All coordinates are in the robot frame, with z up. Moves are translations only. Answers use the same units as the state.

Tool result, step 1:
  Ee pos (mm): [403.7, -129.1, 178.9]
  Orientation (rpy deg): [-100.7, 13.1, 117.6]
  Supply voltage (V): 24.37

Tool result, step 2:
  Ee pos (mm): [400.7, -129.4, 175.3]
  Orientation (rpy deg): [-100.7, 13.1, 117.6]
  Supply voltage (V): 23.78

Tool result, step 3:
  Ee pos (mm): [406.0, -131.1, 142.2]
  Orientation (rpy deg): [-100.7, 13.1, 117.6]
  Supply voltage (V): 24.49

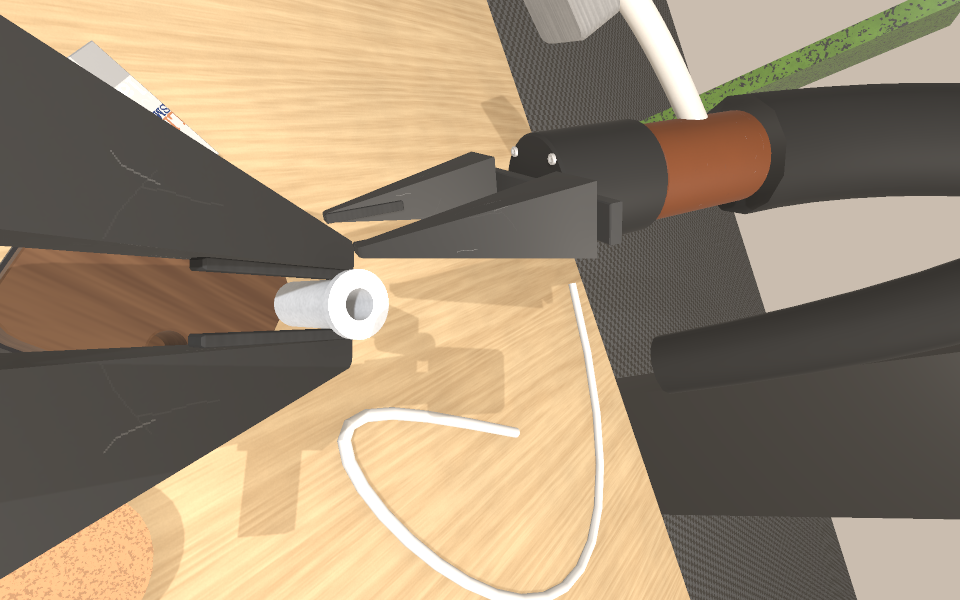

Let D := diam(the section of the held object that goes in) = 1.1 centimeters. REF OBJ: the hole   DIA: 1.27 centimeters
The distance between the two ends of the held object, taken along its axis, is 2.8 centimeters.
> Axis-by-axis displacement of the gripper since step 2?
[5.3, -1.7, -33.1]
